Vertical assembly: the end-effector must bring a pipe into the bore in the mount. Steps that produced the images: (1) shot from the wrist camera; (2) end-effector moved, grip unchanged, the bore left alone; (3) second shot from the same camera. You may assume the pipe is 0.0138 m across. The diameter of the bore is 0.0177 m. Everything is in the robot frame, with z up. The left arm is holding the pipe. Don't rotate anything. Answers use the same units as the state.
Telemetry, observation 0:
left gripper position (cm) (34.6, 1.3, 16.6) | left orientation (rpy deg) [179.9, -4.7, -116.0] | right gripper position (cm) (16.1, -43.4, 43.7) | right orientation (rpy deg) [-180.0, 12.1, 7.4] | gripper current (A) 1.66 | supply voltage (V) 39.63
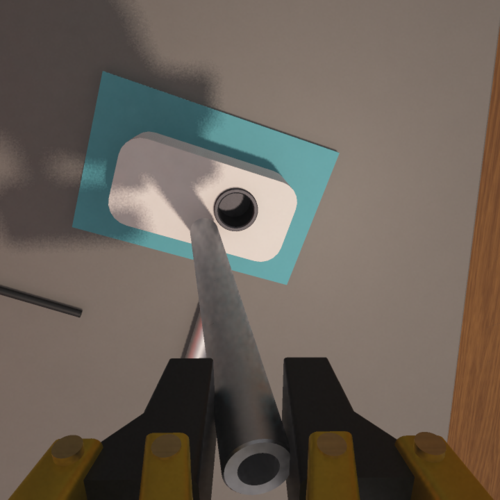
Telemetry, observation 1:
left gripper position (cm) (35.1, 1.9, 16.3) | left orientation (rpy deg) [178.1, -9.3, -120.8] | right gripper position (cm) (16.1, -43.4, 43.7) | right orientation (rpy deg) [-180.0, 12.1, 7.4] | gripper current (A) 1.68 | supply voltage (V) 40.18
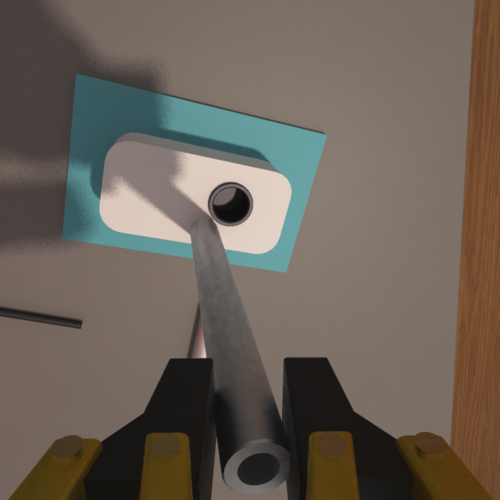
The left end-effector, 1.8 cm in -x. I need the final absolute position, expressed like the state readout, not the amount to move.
(33.3, 1.9, 16.3)
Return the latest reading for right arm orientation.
[-180.0, 12.1, 7.4]
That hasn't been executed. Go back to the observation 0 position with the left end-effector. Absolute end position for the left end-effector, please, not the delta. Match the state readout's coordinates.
(34.6, 1.3, 16.6)
